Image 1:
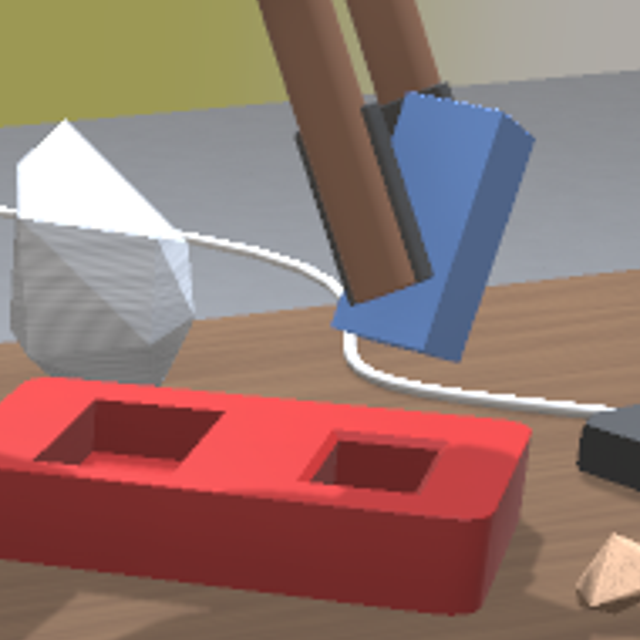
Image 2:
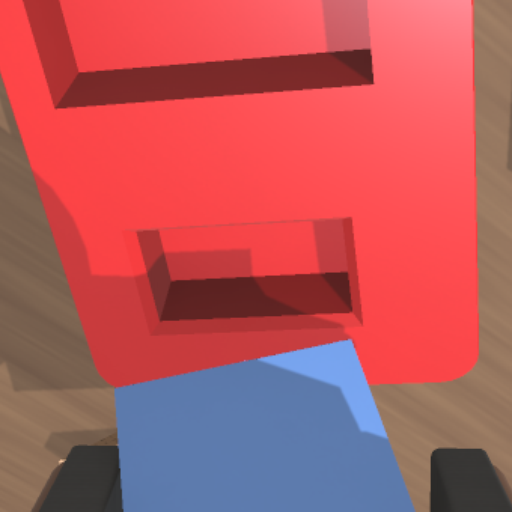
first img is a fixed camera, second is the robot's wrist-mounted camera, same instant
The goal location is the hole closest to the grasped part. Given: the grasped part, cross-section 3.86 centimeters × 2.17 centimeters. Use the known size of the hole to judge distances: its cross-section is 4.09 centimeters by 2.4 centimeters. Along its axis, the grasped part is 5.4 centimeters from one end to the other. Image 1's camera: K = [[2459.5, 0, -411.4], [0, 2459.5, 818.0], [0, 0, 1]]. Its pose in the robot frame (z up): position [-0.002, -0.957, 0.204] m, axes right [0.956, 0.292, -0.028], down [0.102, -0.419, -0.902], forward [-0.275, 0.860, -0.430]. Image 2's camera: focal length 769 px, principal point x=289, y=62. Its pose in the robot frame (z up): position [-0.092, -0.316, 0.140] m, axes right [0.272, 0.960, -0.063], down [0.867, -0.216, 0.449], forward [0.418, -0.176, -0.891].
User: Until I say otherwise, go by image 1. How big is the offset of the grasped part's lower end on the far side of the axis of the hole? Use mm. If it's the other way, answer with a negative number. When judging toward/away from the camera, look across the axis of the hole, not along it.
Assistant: 1
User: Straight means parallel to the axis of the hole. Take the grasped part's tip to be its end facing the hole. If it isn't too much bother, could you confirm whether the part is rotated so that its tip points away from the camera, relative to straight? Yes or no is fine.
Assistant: No
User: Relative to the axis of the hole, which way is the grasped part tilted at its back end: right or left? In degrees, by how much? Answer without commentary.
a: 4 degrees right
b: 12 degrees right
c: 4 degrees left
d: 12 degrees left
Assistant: b
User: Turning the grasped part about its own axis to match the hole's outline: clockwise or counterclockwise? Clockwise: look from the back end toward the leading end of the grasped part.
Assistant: Counterclockwise
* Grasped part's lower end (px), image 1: x=396, y=345
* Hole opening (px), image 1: x=374, y=460
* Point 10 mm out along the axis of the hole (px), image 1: x=379, y=419
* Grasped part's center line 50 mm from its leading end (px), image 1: x=467, y=131
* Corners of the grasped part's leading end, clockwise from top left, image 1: x=330, y=327, x=422, y=350, x=459, y=363, x=371, y=341
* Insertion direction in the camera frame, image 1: [0.03, 0.90, 0.43]
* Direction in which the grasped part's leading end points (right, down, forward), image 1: [-0.25, 0.94, 0.24]
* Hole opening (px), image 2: x=245, y=279
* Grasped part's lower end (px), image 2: x=237, y=401
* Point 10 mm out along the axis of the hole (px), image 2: x=239, y=316
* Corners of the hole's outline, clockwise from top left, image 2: x=133, y=237, x=342, y=225, x=352, y=319, x=157, y=328
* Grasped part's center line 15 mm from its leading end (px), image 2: x=256, y=489
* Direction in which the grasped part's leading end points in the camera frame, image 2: [-0.25, -0.55, 0.80]
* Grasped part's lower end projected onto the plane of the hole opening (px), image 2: x=254, y=285
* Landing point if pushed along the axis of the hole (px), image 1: x=383, y=459
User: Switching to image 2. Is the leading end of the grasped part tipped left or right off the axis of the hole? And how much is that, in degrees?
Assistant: Left, 19 degrees
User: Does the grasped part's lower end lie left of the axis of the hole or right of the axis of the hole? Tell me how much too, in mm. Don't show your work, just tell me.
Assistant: Right, 2 mm
